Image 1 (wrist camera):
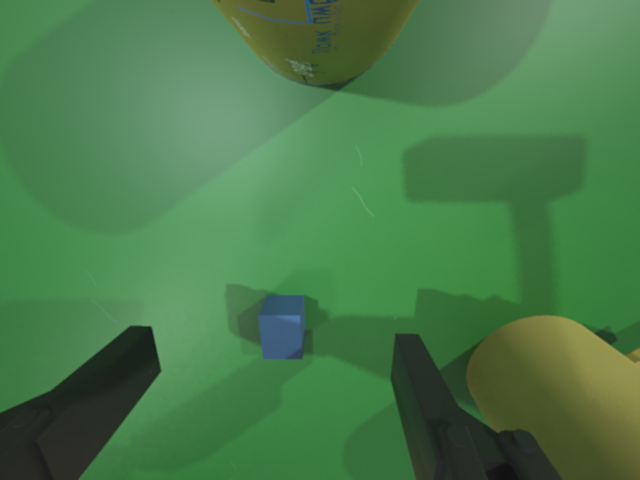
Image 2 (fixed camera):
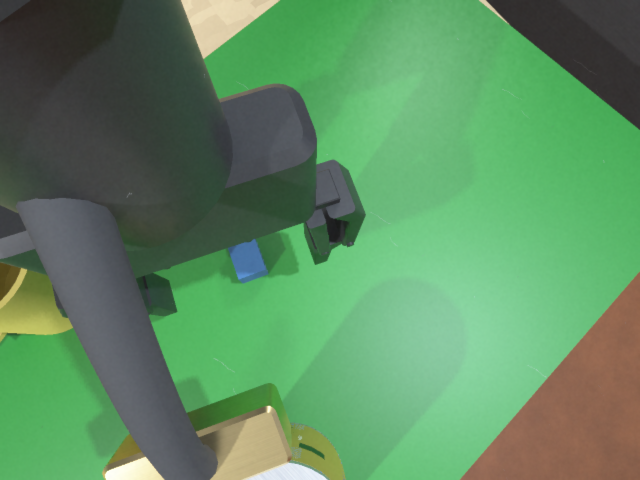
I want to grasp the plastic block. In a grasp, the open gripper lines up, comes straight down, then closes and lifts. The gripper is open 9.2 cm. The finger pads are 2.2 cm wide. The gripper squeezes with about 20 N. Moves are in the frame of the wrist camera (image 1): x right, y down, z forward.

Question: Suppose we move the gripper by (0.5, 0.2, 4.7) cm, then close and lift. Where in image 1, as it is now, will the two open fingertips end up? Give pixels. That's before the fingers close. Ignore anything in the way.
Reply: (213, 321) and (378, 326)

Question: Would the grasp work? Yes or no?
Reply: Yes
